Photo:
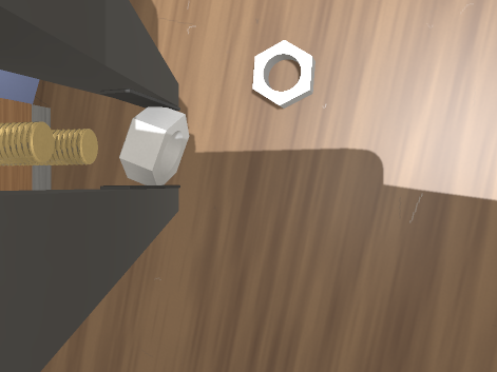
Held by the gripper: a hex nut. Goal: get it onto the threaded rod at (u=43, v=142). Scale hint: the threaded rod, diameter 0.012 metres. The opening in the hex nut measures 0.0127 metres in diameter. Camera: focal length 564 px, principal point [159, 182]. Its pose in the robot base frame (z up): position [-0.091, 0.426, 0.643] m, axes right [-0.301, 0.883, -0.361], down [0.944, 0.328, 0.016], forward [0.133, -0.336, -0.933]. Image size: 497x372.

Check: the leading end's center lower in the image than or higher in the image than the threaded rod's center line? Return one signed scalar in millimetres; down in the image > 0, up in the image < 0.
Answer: 0.2

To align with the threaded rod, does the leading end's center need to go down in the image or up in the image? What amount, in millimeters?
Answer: 0.2 mm up

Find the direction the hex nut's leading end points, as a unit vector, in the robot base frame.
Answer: [-0.03, -1.00, 0.00]

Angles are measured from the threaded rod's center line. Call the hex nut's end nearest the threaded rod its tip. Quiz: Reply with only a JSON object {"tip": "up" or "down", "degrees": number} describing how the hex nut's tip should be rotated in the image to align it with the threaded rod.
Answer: {"tip": "down", "degrees": 21}

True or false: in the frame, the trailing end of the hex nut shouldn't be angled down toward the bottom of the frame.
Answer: True

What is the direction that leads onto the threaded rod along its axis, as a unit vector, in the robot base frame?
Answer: [0.33, -0.94, 0.00]

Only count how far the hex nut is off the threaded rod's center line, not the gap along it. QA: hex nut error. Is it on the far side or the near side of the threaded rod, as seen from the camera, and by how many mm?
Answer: Far side, 10.6 mm

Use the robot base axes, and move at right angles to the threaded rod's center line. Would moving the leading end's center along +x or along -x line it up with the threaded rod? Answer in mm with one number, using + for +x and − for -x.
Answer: 0.4

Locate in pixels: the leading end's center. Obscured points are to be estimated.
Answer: [139, 140]

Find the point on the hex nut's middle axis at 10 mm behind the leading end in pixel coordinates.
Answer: [171, 152]

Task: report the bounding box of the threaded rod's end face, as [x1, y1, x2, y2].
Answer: [32, 121, 54, 162]

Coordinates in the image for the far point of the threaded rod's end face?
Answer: [54, 142]

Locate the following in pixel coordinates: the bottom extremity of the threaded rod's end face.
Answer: [44, 163]

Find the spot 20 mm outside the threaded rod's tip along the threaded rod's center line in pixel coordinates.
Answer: [108, 140]

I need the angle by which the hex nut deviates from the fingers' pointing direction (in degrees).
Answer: 90

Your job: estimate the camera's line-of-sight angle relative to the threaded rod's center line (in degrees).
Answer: 57

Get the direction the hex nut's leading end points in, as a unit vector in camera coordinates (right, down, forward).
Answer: [-0.87, -0.35, 0.33]

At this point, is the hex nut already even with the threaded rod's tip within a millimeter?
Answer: no

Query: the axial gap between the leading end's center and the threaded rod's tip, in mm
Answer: 24.4

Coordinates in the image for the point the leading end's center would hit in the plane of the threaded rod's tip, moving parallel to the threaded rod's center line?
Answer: [63, 142]

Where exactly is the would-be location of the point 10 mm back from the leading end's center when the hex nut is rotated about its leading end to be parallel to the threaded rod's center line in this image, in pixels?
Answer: [173, 139]
